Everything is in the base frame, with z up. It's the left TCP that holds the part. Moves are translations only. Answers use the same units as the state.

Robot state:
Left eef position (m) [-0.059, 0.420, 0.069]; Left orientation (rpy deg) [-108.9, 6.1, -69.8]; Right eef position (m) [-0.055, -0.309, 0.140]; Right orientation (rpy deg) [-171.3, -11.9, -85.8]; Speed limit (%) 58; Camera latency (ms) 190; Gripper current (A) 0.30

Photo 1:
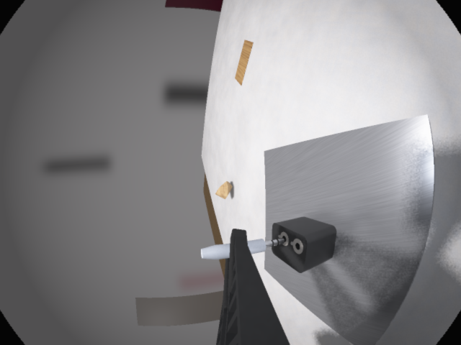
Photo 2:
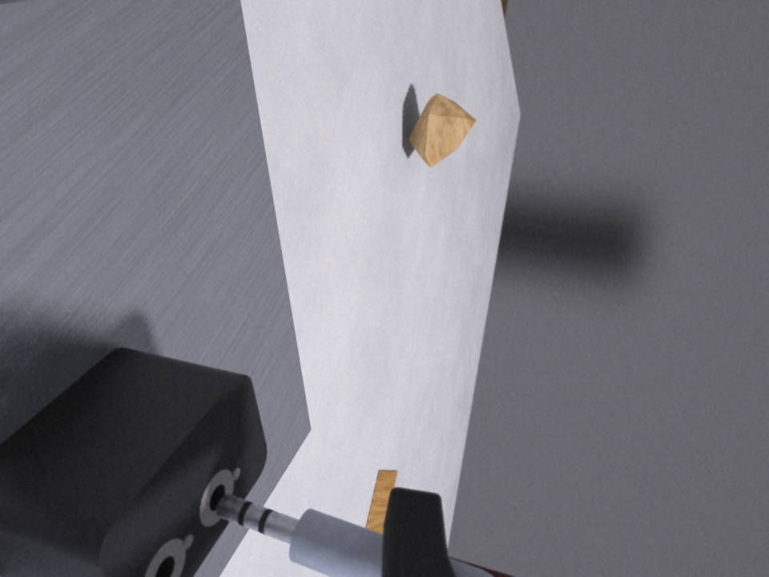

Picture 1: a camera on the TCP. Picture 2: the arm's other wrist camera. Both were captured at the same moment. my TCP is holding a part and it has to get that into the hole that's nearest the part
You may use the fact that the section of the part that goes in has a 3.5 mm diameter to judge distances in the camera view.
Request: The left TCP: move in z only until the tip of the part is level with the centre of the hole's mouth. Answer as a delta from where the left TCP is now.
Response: [0.000, 0.000, -0.001]

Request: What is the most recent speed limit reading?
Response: 58%
